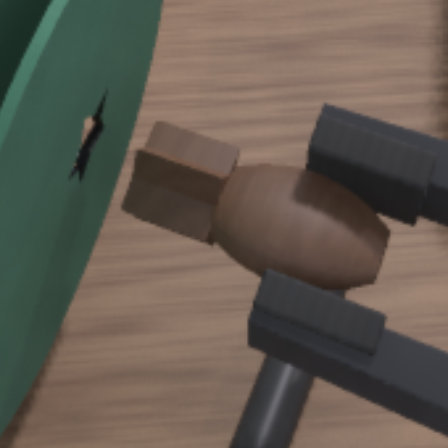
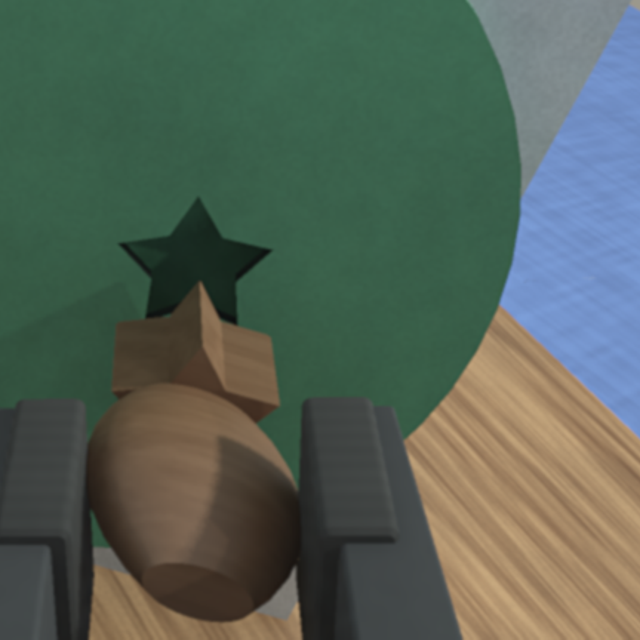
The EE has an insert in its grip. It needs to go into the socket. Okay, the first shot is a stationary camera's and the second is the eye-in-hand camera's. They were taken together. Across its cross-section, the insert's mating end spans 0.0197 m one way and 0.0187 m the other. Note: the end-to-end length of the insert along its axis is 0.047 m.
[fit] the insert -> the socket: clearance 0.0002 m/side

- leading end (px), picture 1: (139, 170)
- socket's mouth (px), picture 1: (89, 140)
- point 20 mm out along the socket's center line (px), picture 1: (189, 178)
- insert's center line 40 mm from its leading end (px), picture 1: (346, 244)
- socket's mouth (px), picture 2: (194, 268)
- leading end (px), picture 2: (190, 348)
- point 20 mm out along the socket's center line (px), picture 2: (195, 351)
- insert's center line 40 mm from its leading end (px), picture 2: (196, 549)
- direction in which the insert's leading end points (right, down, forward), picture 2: [0.01, -0.44, 0.90]
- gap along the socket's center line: 9.9 mm
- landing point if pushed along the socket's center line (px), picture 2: (190, 308)
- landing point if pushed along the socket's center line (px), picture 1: (91, 152)
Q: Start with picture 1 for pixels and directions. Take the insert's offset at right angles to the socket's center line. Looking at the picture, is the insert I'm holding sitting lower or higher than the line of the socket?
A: lower
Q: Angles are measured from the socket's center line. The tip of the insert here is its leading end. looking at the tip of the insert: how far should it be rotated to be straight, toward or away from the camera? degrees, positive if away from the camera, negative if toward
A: -2°
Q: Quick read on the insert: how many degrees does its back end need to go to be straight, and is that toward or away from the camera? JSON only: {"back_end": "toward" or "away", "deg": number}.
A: {"back_end": "away", "deg": 2}
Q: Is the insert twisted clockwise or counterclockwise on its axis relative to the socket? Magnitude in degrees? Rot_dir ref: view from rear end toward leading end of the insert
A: clockwise, 3°
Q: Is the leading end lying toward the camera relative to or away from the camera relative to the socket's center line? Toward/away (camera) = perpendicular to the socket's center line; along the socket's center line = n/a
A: away
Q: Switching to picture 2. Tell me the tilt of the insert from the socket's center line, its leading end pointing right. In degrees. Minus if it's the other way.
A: -1
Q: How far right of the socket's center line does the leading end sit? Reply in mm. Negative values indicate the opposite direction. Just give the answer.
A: -0.6
